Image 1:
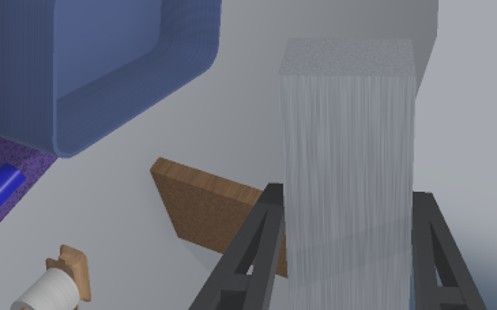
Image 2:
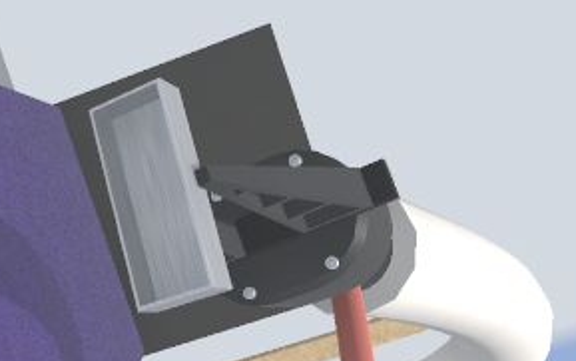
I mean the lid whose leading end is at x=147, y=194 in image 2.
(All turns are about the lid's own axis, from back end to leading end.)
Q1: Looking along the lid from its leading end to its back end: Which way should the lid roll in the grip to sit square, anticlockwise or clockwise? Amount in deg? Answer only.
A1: Anticlockwise, 3°
